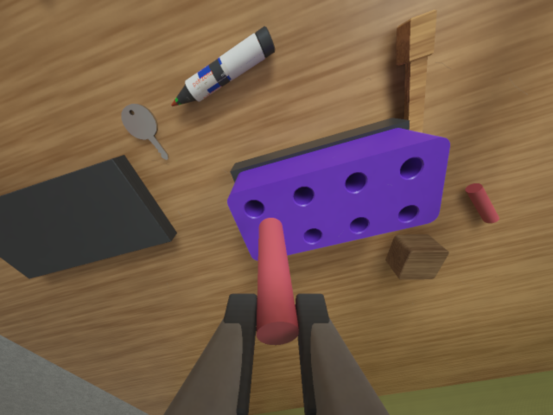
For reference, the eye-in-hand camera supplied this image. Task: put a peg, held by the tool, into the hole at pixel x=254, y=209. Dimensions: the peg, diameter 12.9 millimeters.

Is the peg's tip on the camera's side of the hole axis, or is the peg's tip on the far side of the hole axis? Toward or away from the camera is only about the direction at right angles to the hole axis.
camera's side
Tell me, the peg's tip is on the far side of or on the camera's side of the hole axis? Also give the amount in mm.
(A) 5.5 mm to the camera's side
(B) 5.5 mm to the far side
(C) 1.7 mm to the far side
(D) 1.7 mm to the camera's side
A
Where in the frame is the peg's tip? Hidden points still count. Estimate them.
[270, 227]
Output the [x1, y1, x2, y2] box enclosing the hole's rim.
[244, 200, 264, 217]
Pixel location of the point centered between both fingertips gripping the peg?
[276, 301]
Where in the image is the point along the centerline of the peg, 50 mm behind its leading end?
[276, 319]
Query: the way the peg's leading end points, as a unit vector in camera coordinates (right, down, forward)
[-0.07, -0.49, 0.87]
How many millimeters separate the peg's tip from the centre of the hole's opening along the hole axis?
28.4 mm
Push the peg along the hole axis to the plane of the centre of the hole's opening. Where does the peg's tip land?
[270, 203]
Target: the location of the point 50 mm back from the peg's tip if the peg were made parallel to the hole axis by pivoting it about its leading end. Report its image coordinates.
[270, 318]
